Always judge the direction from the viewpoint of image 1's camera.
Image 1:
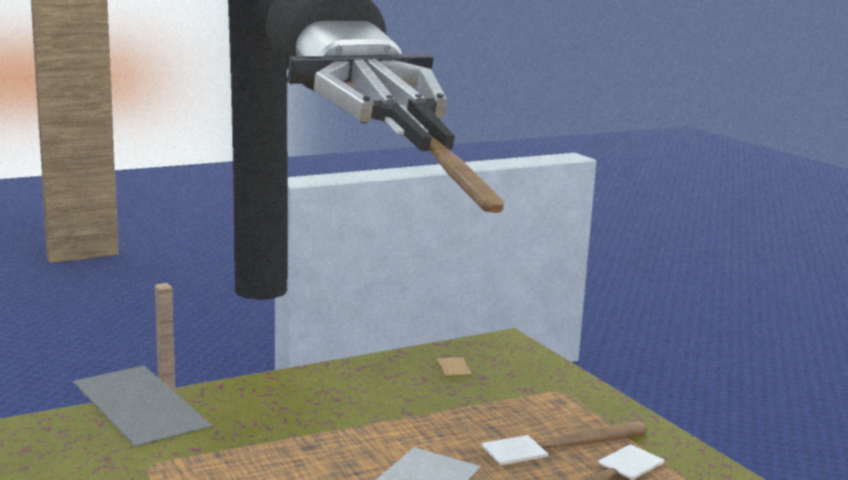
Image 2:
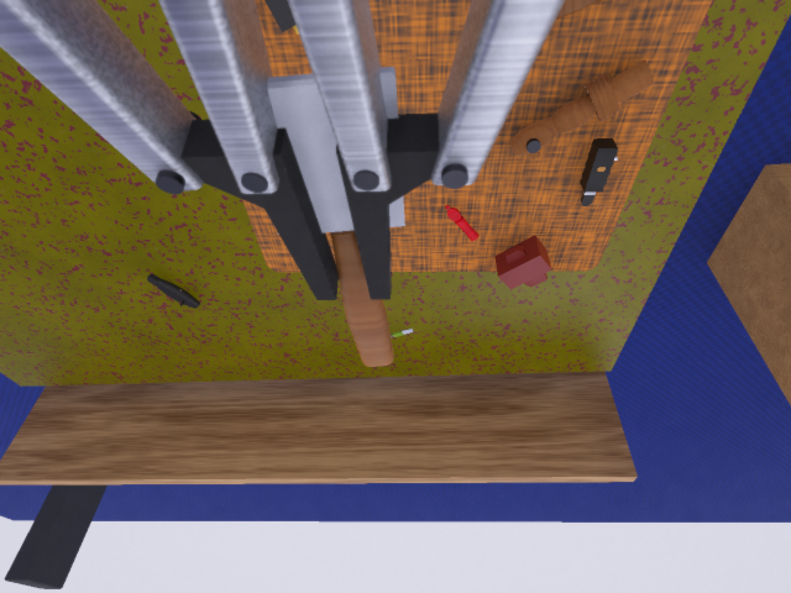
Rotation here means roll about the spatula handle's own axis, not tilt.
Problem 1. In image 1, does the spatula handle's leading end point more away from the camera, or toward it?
Toward
